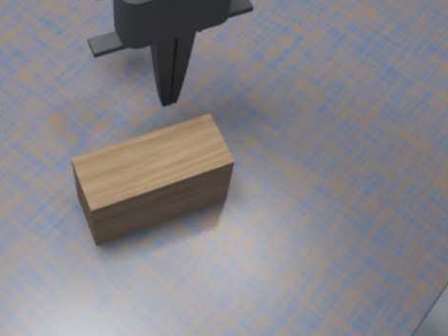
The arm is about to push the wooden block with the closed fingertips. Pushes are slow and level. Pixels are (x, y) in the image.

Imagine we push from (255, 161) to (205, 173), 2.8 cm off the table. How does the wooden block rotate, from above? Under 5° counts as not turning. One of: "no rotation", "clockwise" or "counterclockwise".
no rotation
